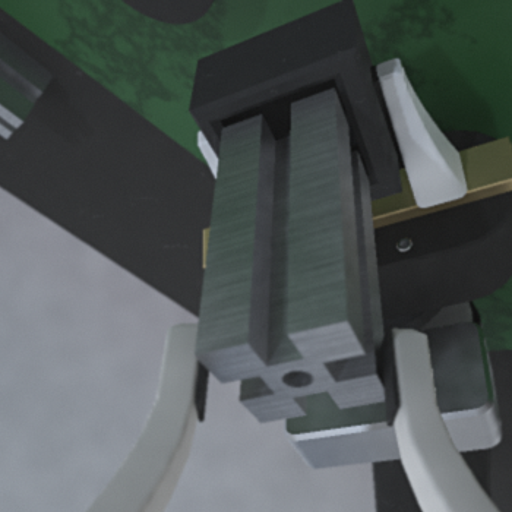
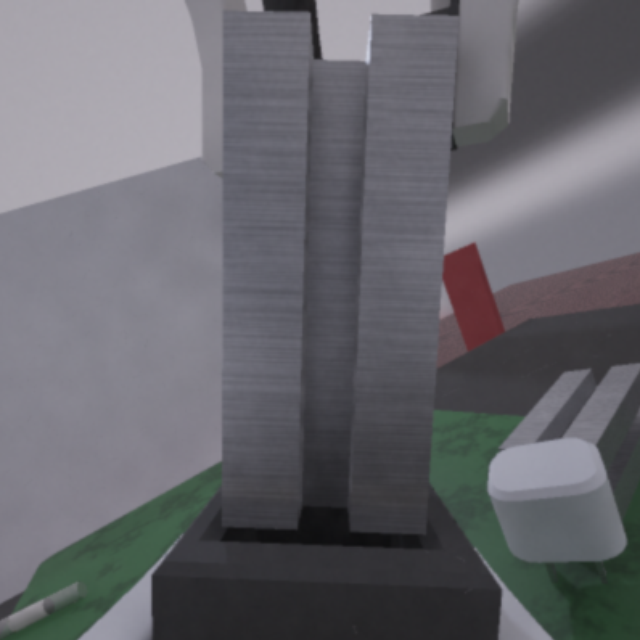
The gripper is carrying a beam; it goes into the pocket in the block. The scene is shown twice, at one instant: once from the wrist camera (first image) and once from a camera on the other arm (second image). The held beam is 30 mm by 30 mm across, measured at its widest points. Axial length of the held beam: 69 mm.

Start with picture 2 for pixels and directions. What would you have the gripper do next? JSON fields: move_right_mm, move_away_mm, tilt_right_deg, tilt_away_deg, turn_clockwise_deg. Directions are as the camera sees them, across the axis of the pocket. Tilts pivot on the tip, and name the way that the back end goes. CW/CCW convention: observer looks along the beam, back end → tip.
{"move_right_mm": -0.3, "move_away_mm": 0.0, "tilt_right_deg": 0, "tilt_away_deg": 0, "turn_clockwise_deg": 0}

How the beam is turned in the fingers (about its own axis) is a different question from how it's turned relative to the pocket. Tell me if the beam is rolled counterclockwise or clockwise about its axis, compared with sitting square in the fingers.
counterclockwise

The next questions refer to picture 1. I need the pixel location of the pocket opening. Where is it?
(297, 153)

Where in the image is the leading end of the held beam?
(298, 156)

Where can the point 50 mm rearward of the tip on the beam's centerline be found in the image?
(298, 304)

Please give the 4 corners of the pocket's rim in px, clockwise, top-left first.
(219, 125), (334, 83), (369, 180), (268, 210)

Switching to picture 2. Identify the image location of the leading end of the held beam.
(325, 491)

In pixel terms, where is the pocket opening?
(324, 497)

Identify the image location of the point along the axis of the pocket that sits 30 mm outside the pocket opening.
(329, 333)

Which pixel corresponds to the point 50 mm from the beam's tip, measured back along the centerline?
(335, 209)

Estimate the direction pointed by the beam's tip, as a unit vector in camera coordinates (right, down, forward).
[-0.03, 0.99, 0.11]

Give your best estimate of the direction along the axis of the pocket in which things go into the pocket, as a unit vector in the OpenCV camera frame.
[-0.03, 0.99, 0.11]

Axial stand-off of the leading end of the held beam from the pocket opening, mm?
1.0 mm

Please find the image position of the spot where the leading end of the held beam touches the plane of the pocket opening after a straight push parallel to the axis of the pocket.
(325, 497)

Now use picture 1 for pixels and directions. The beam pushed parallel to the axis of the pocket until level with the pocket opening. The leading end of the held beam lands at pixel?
(298, 153)
